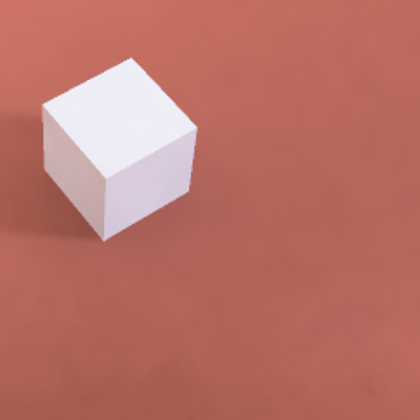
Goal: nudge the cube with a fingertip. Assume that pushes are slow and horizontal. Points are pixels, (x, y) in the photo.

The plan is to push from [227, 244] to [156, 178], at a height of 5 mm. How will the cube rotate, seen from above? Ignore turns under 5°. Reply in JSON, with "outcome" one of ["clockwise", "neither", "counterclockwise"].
{"outcome": "counterclockwise"}
